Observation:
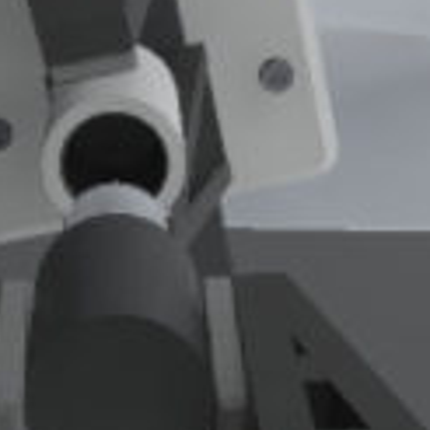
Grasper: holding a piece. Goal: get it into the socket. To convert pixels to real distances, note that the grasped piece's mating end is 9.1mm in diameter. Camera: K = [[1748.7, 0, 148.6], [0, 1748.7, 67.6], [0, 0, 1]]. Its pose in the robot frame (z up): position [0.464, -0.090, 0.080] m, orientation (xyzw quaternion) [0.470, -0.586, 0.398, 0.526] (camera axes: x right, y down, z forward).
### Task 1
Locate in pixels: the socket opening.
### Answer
[114, 164]
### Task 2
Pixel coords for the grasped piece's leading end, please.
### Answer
[115, 233]
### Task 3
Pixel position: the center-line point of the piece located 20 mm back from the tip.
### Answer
[116, 317]
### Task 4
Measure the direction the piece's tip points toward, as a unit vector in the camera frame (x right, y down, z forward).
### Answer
[-0.03, -0.22, 0.97]
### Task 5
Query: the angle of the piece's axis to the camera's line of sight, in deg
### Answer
18
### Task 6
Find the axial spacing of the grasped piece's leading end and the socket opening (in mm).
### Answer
13.8
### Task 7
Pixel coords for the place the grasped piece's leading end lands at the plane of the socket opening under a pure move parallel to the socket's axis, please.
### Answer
[114, 184]
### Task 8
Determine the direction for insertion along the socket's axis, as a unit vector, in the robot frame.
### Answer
[0.00, -0.99, -0.15]
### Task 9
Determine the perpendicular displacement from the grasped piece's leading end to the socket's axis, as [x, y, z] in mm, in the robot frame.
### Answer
[1.9, 0.0, 0.0]
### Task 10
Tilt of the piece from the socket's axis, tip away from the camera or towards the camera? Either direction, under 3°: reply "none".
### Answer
none
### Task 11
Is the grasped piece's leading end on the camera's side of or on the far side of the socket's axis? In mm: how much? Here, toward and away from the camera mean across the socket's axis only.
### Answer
1.9 mm to the far side
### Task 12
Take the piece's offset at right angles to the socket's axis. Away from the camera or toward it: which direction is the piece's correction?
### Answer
Toward the camera.
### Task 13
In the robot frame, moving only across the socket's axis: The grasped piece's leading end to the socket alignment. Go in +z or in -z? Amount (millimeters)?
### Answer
0.0 mm
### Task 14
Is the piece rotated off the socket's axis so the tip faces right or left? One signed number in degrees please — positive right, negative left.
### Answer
0
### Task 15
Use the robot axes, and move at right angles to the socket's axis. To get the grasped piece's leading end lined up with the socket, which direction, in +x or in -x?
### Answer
+x
